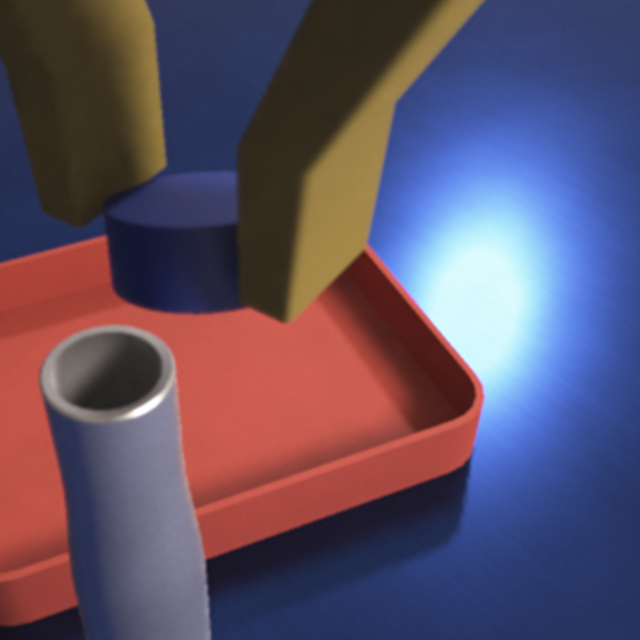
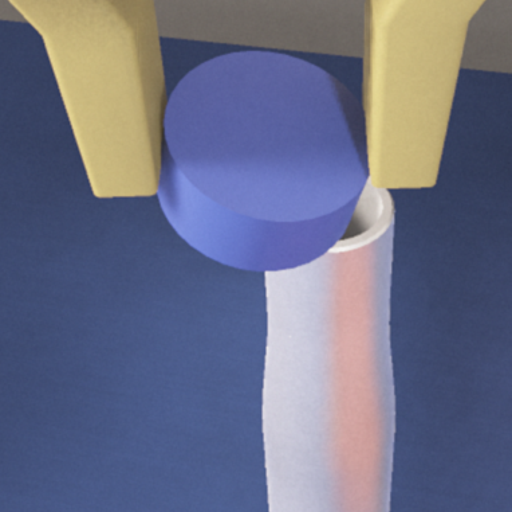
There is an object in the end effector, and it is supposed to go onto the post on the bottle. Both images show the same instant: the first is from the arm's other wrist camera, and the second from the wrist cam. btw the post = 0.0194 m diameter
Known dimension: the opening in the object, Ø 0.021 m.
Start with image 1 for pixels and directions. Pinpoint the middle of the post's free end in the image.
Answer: (107, 369)

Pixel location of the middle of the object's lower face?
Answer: (207, 278)

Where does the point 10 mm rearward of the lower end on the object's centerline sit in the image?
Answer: (202, 206)

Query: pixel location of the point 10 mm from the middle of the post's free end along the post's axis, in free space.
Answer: (98, 317)

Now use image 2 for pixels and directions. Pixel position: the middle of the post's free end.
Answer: (327, 205)

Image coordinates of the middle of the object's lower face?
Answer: (255, 187)

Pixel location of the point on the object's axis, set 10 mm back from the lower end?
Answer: (269, 138)

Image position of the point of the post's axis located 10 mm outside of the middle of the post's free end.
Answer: (327, 149)

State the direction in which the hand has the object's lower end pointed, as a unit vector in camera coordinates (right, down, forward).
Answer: [-0.19, 0.51, 0.84]

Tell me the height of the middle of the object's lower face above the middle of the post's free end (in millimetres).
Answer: 13.3 mm

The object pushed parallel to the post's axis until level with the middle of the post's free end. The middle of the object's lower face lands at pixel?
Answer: (260, 262)

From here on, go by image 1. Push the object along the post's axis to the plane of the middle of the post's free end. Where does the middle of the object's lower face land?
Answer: (211, 349)

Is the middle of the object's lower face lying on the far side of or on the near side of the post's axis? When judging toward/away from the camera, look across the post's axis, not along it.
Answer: Far side

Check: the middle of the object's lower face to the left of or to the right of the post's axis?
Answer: Right

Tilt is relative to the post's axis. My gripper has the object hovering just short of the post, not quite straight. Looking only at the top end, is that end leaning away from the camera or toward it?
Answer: Away from the camera.
